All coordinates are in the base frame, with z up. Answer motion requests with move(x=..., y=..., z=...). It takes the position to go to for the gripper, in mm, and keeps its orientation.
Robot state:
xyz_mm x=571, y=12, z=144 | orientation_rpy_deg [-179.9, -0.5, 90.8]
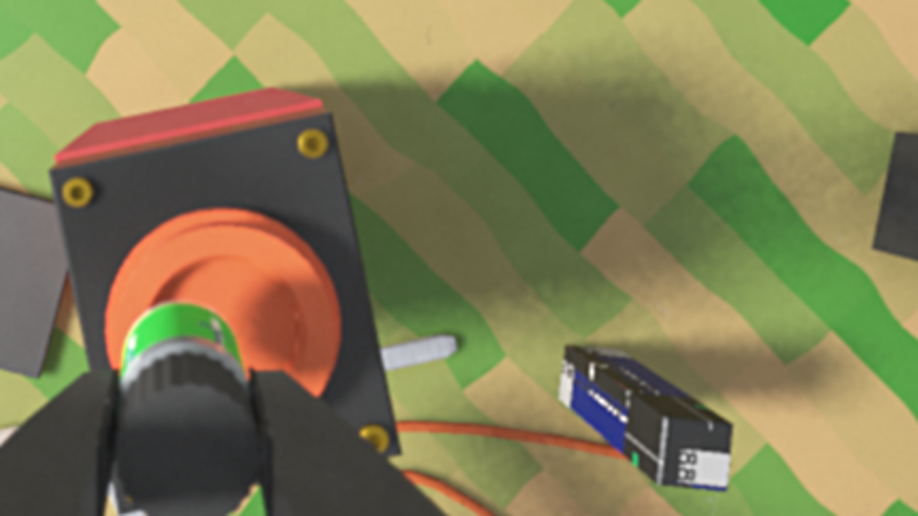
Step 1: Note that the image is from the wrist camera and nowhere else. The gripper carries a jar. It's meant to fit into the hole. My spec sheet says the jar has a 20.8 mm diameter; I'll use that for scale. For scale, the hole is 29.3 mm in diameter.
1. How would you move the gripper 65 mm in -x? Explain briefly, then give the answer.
Now at x=571, y=12, z=144
Move by x=-65, y=0, z=0
x: 571 - 65 = 506
y: 12 + 0 = 12
z: 144 + 0 = 144
Answer: move(x=506, y=12, z=144)
